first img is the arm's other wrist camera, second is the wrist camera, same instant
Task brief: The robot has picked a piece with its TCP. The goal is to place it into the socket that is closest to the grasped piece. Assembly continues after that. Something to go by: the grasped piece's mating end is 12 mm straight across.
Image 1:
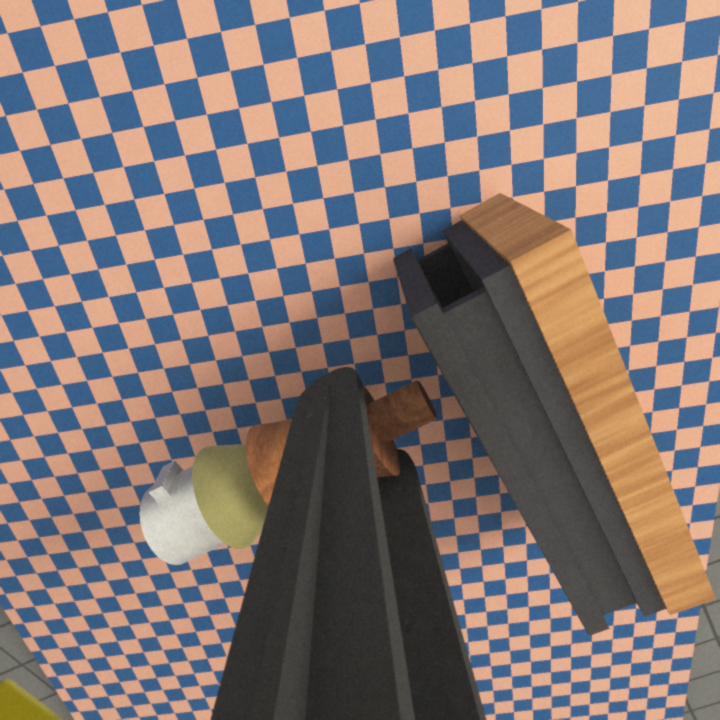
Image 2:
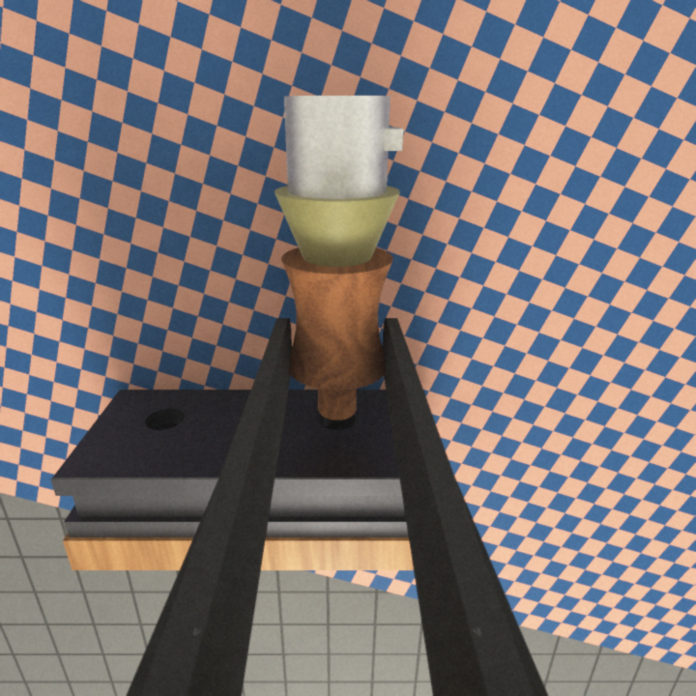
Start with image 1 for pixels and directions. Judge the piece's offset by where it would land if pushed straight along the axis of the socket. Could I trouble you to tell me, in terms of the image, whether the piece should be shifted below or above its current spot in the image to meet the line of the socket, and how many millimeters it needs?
Above, 3.8 mm

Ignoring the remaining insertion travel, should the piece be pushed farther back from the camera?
Yes.
